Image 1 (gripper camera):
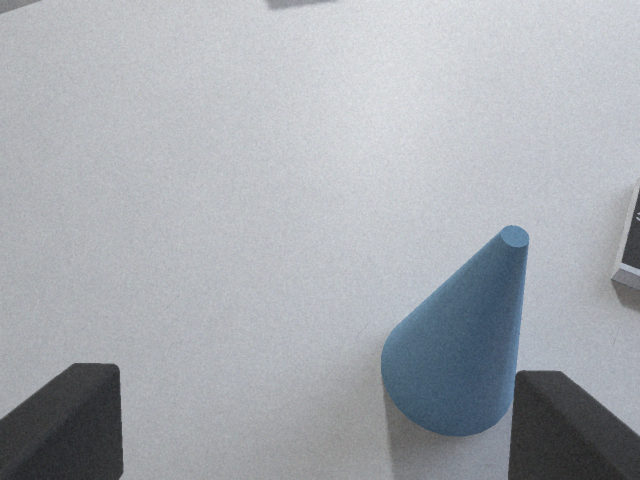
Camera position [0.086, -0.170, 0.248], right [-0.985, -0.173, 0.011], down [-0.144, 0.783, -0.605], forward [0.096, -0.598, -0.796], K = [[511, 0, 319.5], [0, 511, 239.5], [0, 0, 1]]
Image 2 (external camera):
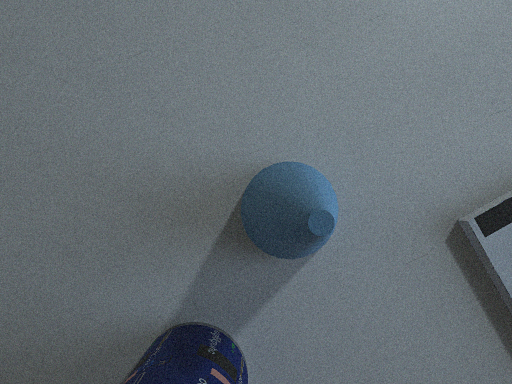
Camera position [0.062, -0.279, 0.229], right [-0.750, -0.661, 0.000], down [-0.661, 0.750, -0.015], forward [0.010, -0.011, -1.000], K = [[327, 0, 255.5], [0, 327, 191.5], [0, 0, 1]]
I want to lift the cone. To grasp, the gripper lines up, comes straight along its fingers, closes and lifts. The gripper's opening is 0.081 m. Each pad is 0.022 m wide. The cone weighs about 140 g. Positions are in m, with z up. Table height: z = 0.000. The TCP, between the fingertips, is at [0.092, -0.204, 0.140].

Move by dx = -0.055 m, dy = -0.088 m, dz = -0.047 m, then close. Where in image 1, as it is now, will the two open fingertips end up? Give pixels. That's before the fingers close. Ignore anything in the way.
[393, 253] and [610, 256]

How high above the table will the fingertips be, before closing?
0.093 m

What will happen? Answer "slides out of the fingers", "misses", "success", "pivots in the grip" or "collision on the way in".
success

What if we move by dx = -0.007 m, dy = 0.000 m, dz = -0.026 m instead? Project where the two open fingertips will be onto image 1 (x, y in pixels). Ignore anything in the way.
[180, 459] and [508, 464]

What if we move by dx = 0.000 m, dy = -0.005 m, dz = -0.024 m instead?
[159, 431] and [479, 437]

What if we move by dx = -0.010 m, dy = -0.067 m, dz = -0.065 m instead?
[266, 307] and [476, 310]

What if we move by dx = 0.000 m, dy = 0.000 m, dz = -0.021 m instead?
[147, 448] and [484, 453]
